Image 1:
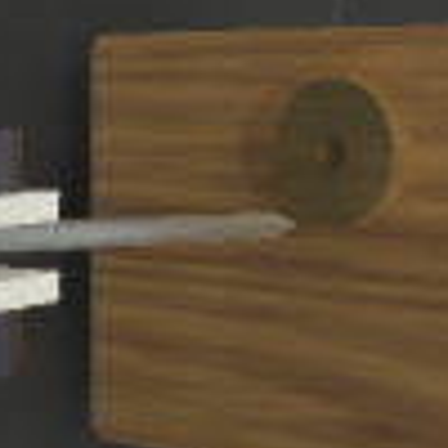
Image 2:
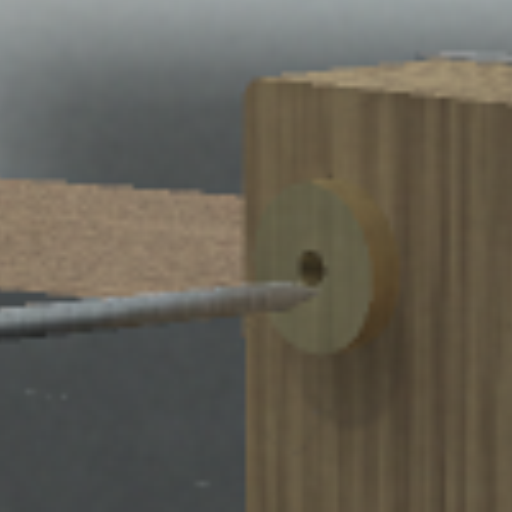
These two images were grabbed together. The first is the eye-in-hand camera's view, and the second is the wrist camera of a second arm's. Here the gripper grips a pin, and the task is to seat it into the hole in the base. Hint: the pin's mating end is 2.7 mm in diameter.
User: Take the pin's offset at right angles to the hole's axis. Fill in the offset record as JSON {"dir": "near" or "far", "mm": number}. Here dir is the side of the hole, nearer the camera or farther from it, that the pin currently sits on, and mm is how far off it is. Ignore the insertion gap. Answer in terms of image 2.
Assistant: {"dir": "near", "mm": 7.3}
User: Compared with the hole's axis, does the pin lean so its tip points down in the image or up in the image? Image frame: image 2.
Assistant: down
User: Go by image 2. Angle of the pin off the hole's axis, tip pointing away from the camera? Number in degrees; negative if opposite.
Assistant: -2.3
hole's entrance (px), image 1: (332, 152)
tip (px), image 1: (295, 224)
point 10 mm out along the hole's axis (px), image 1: (275, 155)
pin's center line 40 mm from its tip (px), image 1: (22, 236)
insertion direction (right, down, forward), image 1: [0.50, 0.00, 0.87]
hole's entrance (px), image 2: (311, 268)
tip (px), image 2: (319, 292)
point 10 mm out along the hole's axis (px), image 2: (233, 283)
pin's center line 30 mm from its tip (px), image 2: (44, 320)
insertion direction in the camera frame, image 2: [0.69, -0.03, 0.73]
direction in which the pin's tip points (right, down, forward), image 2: [0.73, 0.03, 0.69]
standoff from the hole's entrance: 6.1 mm
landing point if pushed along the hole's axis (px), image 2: (366, 283)
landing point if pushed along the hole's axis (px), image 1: (329, 219)
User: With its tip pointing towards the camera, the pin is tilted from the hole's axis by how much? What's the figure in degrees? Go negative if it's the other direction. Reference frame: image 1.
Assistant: -3.9
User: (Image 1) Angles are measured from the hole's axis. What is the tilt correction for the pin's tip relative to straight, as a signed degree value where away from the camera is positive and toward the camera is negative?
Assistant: -3.9°
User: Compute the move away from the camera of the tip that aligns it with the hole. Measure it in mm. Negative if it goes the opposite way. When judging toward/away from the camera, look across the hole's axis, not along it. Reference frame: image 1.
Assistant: -1.2
